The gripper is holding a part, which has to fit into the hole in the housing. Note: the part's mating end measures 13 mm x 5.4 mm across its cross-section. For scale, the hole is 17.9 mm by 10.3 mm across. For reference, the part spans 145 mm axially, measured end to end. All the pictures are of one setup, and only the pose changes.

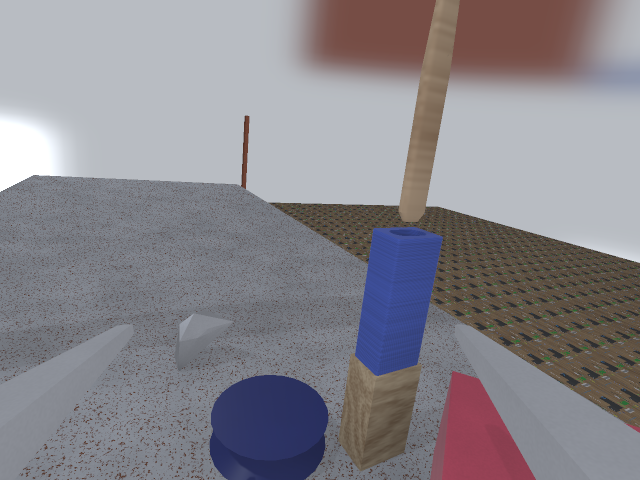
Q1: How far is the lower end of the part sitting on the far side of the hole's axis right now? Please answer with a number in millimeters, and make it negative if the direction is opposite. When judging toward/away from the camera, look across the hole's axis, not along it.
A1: 0.0

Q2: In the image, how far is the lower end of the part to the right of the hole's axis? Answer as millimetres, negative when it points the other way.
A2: 0.0

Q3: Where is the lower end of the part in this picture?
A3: [409, 221]

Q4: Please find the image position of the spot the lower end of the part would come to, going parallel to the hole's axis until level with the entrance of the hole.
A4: [407, 232]

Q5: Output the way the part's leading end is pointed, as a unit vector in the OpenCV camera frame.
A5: [-0.10, 0.96, 0.26]

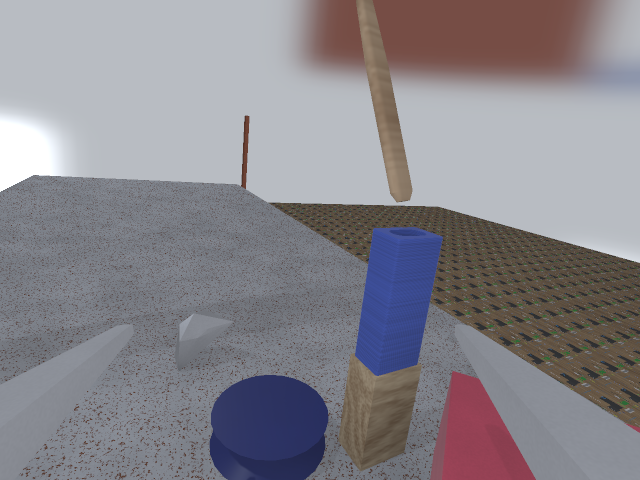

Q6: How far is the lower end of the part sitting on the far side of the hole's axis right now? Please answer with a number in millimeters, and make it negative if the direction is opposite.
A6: 2.7

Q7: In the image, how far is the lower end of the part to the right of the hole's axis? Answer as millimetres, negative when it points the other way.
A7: -4.1

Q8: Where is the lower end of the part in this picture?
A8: [403, 201]

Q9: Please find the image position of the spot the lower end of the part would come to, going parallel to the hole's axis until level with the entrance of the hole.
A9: [398, 229]

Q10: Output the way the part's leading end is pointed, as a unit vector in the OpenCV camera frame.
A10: [0.19, 0.98, 0.00]

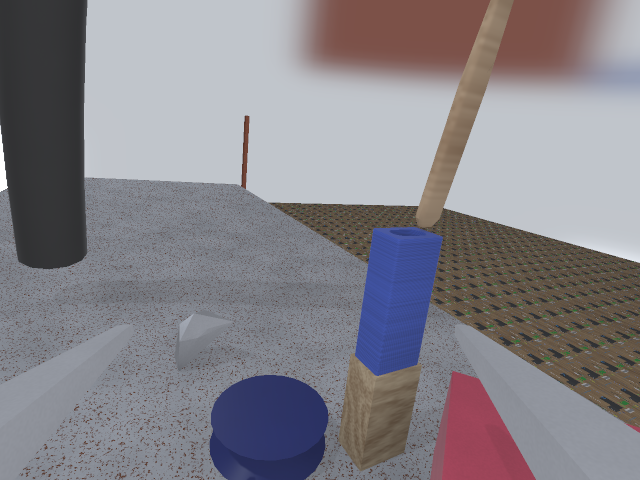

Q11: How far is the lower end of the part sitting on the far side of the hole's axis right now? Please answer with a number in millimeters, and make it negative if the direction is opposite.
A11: 10.6

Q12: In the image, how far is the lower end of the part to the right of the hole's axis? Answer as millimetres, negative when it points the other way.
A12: 6.5

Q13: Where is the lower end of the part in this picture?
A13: [424, 225]

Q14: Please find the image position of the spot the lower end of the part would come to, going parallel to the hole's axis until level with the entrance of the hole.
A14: [423, 230]

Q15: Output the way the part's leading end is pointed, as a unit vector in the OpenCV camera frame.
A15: [-0.19, 0.89, 0.42]
